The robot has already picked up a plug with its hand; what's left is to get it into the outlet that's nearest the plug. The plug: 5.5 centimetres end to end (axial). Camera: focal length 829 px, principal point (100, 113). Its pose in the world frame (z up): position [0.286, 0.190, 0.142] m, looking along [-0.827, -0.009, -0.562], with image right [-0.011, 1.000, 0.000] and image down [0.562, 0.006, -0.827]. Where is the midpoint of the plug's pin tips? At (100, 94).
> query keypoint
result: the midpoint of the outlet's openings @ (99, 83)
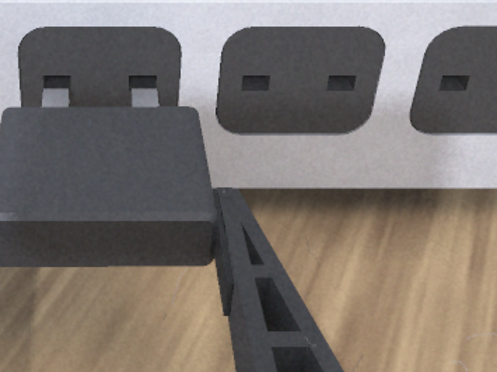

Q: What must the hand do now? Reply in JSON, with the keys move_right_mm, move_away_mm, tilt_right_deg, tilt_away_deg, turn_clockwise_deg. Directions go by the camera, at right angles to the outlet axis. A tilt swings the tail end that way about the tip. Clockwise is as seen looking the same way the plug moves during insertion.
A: {"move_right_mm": -0.1, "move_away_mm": 0.1, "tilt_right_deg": 0, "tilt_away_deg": 0, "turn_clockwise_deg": 0}

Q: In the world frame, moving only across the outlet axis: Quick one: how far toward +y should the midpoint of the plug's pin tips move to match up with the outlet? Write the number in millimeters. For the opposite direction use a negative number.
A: -0.1

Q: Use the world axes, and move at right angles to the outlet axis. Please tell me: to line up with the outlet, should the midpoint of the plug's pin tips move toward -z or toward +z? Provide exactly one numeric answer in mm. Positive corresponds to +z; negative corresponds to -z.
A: -0.1

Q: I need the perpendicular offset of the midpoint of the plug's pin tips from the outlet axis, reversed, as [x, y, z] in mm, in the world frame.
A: [0.0, -0.1, -0.1]

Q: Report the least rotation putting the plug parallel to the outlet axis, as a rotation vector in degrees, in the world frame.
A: [0, 0, 0]

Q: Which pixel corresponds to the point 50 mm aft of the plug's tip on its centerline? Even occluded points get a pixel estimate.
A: (100, 228)

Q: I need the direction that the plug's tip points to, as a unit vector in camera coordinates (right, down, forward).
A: [0.00, -0.56, 0.83]

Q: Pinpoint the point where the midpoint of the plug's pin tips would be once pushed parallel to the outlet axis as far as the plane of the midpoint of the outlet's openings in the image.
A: (100, 83)
